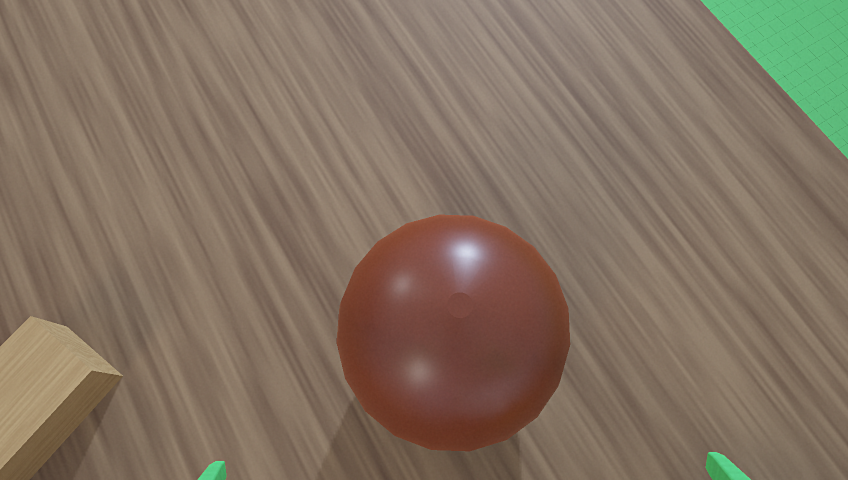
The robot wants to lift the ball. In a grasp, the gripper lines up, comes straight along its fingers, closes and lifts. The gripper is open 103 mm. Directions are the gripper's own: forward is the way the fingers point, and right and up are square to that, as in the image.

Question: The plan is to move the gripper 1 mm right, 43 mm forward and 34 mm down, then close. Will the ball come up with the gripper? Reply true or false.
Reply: false

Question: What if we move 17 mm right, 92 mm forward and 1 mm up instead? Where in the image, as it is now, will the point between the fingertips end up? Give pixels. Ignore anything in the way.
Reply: [490, 296]

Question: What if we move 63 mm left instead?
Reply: [169, 470]

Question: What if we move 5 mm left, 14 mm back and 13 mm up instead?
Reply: [446, 456]
